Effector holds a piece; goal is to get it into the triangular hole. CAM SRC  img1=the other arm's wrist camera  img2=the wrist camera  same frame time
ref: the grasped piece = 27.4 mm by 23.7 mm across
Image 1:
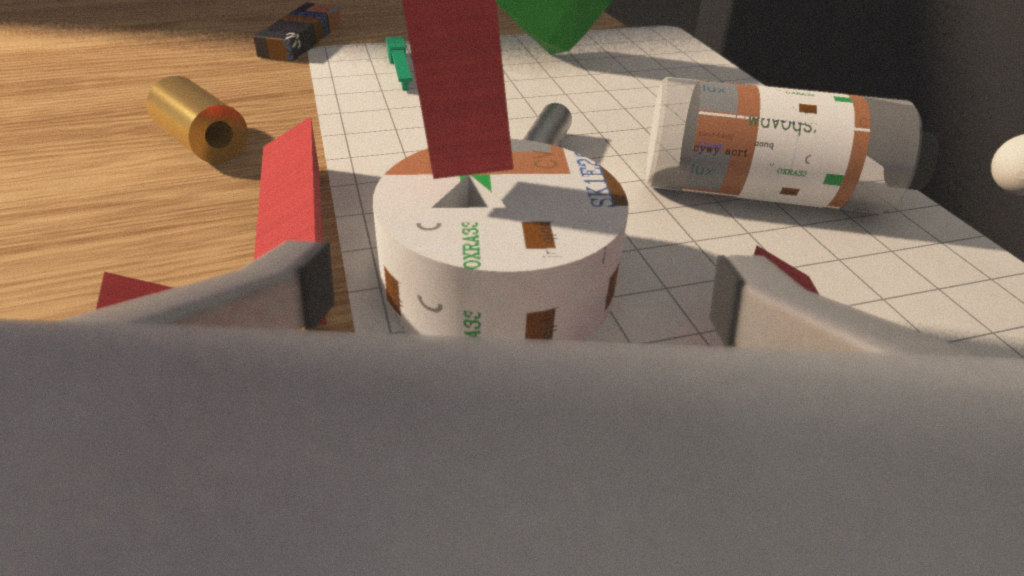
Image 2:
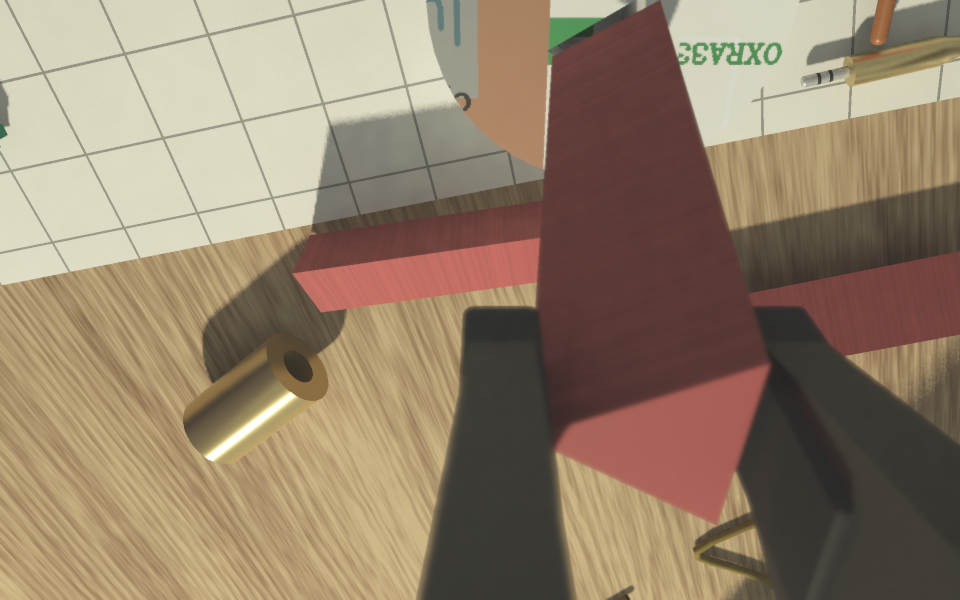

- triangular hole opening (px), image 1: (469, 195)
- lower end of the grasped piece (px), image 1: (472, 165)
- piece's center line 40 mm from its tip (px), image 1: (456, 47)
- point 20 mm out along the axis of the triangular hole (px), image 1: (469, 145)
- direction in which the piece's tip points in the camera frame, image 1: [0.10, 0.83, 0.55]
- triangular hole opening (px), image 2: (610, 51)
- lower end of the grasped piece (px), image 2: (618, 58)
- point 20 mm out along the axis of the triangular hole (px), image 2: (622, 71)
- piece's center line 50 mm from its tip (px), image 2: (631, 157)
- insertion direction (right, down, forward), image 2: [0.00, -0.52, 0.86]
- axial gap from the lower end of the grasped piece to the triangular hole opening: 12 mm
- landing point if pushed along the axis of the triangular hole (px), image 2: (610, 46)
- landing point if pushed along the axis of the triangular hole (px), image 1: (472, 196)
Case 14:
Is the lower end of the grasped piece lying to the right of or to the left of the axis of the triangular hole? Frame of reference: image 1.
right
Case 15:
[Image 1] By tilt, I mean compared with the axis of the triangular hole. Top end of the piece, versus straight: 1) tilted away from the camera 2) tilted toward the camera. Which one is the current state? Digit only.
1
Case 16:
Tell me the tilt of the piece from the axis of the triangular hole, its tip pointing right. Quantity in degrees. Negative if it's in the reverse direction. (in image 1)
7
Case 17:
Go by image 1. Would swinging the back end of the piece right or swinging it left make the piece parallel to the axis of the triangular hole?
right
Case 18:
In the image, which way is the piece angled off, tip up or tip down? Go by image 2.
Tip up
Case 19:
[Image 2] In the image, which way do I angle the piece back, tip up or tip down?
Tip down
